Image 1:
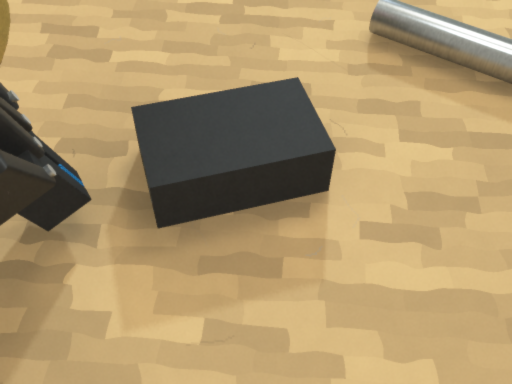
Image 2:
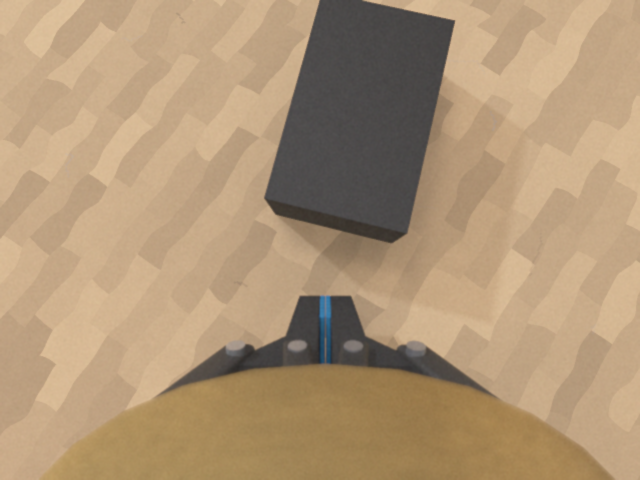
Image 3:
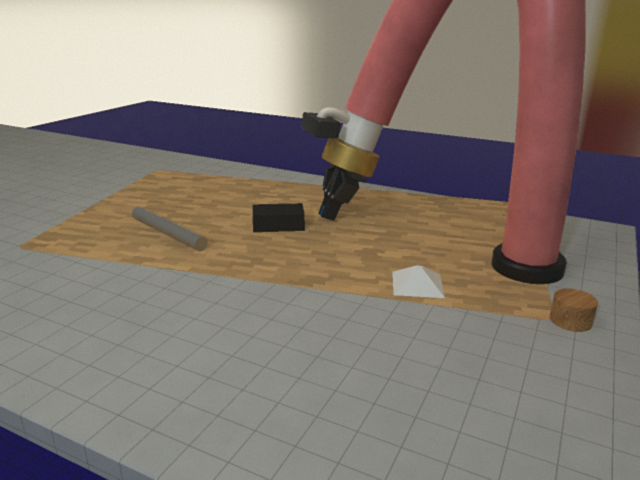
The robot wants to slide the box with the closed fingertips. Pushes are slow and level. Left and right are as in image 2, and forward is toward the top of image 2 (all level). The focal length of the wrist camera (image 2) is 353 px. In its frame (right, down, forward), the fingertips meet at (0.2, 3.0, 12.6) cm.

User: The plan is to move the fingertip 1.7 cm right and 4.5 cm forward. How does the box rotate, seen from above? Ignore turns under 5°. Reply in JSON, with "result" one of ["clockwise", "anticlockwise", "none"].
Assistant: {"result": "anticlockwise"}
